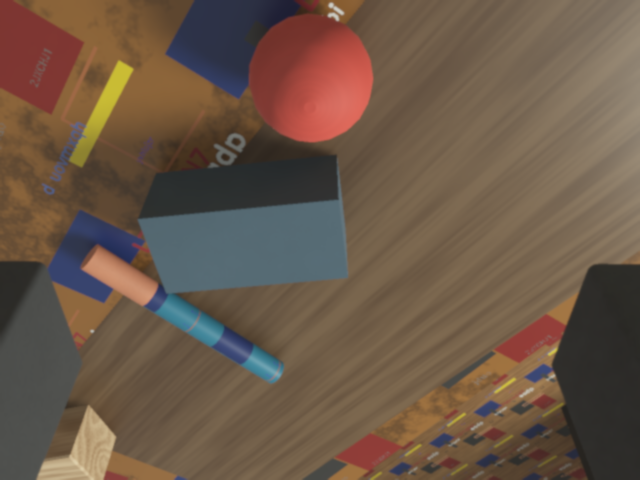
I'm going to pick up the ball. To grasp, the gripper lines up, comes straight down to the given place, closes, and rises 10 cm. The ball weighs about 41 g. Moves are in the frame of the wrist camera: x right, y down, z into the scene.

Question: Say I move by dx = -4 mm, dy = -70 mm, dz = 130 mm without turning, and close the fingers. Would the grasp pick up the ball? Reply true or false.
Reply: false

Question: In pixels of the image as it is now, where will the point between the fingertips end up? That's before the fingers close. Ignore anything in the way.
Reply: [308, 95]

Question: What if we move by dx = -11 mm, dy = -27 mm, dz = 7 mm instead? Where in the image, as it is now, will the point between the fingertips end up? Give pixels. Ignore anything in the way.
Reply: [256, 168]
